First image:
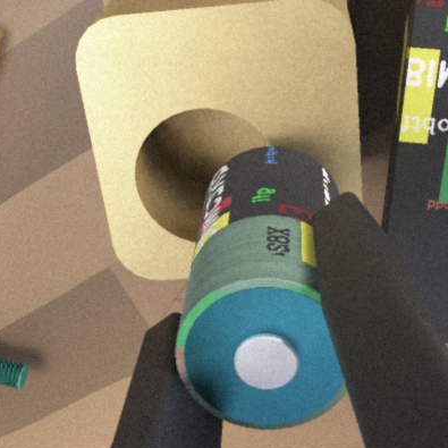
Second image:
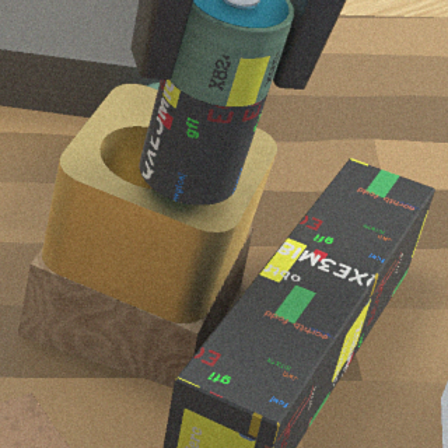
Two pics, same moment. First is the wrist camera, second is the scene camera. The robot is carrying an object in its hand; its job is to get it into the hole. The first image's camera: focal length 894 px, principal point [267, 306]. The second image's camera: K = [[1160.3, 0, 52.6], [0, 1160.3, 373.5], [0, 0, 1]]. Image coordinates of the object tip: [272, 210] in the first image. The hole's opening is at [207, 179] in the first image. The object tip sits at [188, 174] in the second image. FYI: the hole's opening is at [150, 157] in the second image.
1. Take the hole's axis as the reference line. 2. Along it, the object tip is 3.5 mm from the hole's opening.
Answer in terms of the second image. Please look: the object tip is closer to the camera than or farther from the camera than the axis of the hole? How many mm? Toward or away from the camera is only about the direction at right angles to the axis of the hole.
closer, 8.1 mm

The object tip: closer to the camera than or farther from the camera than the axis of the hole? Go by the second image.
closer
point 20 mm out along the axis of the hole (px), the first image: [198, 224]
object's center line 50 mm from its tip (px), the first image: [266, 359]
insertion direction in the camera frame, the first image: [0.02, -0.51, 0.86]
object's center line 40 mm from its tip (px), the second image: [228, 38]
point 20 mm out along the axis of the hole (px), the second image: [167, 93]
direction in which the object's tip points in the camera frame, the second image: [-0.15, 0.67, 0.72]
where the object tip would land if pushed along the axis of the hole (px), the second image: [184, 185]
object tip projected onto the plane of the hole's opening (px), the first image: [273, 202]
